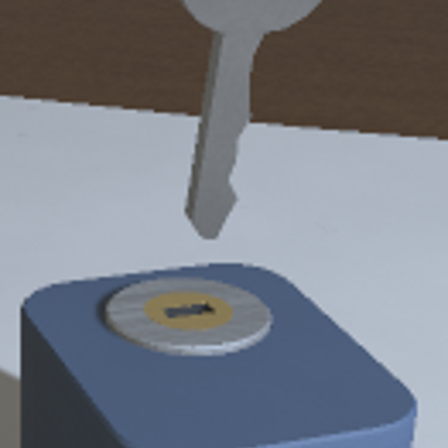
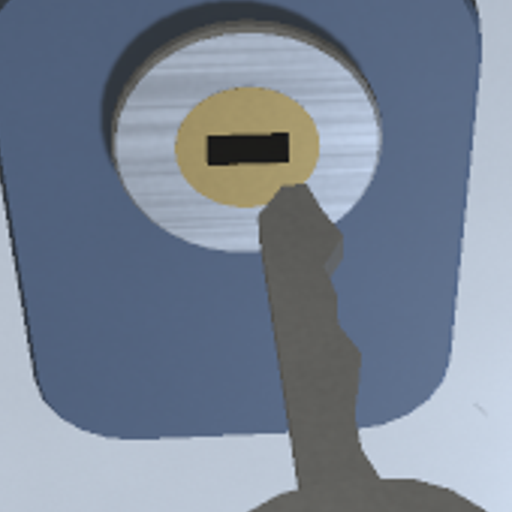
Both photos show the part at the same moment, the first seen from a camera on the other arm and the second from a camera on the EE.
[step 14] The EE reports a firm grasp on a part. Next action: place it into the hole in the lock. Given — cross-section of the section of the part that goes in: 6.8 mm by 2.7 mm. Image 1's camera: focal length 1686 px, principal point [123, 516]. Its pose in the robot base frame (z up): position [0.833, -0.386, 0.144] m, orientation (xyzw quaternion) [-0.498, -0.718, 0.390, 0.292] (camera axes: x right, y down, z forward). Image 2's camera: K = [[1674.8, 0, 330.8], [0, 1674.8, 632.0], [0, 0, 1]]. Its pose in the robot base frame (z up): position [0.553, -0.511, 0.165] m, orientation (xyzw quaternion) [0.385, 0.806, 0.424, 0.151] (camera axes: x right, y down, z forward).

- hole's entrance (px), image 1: [188, 310]
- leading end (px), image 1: [206, 234]
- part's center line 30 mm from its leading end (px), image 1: [242, 30]
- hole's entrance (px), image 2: [247, 149]
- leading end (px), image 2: [294, 196]
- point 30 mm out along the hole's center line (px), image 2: [268, 392]
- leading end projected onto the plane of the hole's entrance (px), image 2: [286, 121]
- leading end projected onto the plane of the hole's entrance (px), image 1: [202, 300]
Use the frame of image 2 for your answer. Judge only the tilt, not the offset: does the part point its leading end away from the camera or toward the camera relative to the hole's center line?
toward
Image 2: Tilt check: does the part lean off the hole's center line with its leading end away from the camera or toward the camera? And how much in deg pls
toward, 7°
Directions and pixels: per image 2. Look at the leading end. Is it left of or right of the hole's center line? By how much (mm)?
right, 4 mm
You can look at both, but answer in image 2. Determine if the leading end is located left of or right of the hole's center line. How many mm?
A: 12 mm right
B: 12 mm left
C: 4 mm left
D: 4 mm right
D
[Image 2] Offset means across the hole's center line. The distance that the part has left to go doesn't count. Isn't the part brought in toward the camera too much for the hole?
Yes
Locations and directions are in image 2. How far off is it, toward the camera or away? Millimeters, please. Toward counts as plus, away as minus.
+3 mm
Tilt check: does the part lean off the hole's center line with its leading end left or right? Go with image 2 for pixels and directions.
left
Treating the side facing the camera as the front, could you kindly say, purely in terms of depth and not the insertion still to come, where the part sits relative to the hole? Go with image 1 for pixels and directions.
Behind it
